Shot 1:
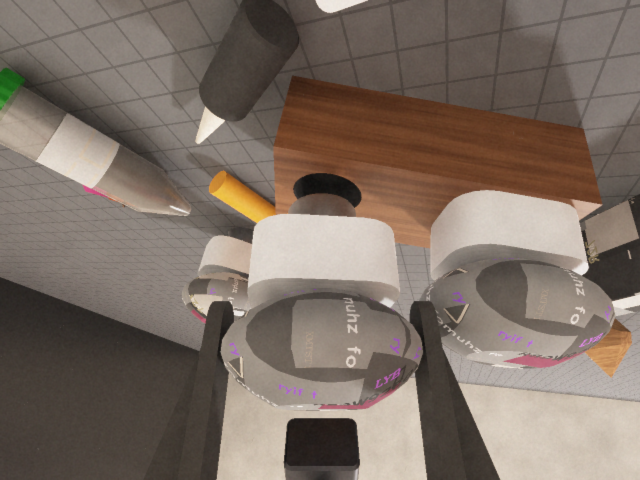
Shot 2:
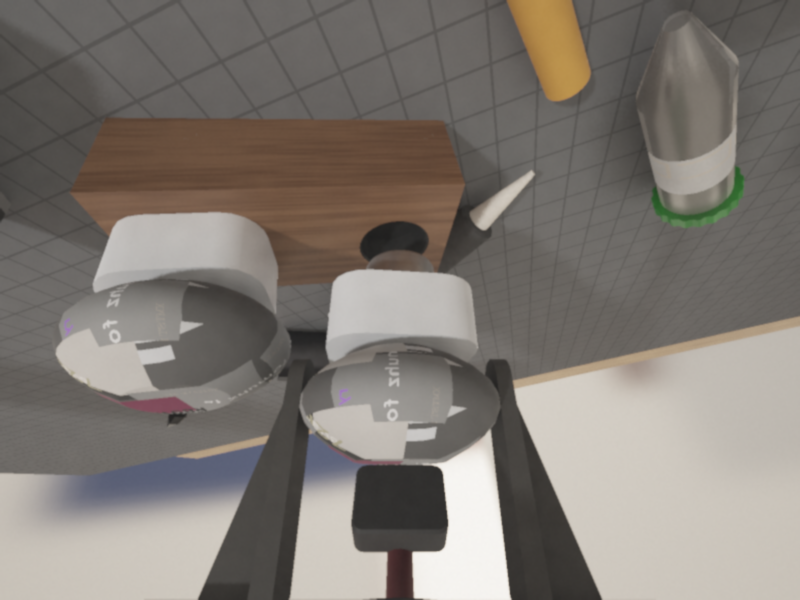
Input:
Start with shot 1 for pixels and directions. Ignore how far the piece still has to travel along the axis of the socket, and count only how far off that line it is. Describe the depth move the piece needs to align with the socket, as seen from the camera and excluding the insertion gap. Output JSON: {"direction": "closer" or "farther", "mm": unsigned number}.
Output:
{"direction": "farther", "mm": 2.1}
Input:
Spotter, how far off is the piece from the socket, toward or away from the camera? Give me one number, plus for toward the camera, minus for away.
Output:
+2.1 mm
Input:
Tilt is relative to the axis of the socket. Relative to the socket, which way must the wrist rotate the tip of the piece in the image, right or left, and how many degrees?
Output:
Right, 8 degrees
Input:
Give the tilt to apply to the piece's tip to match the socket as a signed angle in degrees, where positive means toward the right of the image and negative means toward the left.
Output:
+8°
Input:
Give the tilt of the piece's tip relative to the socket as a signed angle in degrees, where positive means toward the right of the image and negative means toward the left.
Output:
-8°
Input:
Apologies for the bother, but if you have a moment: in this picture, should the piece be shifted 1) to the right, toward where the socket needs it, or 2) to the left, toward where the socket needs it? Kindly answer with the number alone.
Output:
1
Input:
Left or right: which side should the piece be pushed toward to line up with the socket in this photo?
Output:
right
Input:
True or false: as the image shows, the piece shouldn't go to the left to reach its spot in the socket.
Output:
True
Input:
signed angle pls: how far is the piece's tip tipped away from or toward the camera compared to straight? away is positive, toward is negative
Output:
+2°
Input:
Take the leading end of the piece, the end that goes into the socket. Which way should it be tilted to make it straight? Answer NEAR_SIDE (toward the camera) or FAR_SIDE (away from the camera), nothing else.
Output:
NEAR_SIDE
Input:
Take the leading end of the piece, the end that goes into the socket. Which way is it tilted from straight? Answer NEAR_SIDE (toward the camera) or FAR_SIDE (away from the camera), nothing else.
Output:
FAR_SIDE
